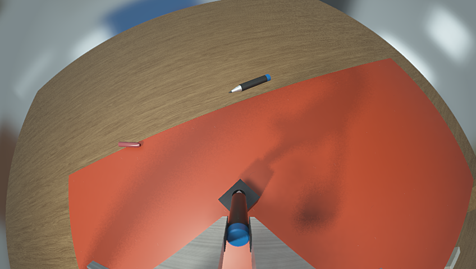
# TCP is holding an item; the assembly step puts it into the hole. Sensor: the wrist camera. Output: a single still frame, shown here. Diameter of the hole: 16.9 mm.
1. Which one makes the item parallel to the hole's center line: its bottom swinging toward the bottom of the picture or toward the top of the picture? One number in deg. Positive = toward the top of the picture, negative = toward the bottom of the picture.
-32
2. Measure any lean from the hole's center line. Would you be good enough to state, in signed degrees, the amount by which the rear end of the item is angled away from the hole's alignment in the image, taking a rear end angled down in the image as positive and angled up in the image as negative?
+32°
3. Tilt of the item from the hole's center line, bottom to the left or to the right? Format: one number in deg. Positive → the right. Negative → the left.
-1
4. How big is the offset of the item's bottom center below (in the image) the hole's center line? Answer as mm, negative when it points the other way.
-6
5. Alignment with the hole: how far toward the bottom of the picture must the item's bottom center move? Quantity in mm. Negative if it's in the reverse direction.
+6
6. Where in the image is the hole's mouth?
x=238, y=196
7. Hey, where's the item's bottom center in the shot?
x=239, y=190
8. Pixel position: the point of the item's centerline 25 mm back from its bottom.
x=239, y=198
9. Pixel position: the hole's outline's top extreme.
x=238, y=189
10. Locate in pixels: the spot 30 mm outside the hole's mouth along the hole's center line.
x=238, y=191
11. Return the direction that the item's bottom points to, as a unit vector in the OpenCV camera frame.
[0.01, -0.02, 1.00]
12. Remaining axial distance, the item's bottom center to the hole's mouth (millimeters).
Hard to tell when looking along the axis: about 0 to 13 mm. A look from the side would help.
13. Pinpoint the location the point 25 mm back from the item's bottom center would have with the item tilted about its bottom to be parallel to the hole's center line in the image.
x=238, y=186
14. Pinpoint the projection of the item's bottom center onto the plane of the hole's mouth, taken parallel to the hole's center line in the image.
x=239, y=191
